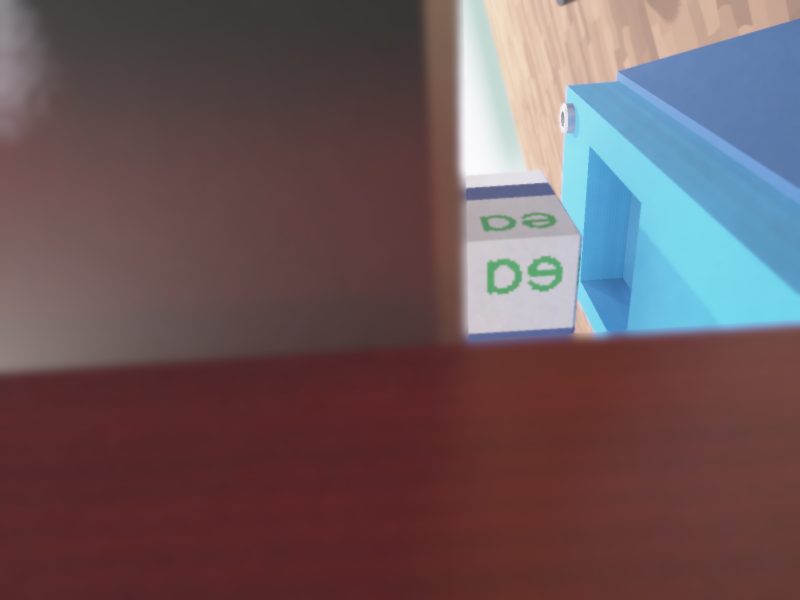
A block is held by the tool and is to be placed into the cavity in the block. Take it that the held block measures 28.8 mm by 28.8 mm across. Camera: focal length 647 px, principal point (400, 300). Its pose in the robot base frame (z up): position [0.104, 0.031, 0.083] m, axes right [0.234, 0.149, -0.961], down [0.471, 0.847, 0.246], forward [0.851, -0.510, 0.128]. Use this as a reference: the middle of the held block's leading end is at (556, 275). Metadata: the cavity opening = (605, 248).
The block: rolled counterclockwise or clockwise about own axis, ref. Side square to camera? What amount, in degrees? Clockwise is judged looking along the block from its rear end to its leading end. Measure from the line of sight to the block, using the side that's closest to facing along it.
clockwise, 29 degrees
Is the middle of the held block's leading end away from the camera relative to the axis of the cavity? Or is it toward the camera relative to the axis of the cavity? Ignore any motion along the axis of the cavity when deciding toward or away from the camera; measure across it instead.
toward
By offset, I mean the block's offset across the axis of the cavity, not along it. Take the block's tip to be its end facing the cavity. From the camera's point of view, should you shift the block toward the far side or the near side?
The far side
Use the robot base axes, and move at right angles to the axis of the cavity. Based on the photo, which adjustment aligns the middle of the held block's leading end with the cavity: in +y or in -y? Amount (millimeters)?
-y, 6 mm
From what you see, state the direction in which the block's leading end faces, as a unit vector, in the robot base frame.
[0.19, 0.11, -0.98]
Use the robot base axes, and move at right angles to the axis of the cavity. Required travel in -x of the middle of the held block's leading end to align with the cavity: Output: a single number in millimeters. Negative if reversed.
-1
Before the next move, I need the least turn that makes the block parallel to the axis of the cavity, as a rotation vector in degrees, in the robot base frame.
[0, 1, 0]
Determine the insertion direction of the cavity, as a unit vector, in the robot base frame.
[0.17, 0.10, -0.98]
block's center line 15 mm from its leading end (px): (471, 280)
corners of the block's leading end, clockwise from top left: (543, 173), (582, 236), (570, 385), (537, 302)
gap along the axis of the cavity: 10 mm
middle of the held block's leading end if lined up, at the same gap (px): (550, 252)
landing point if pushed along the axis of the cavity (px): (613, 270)
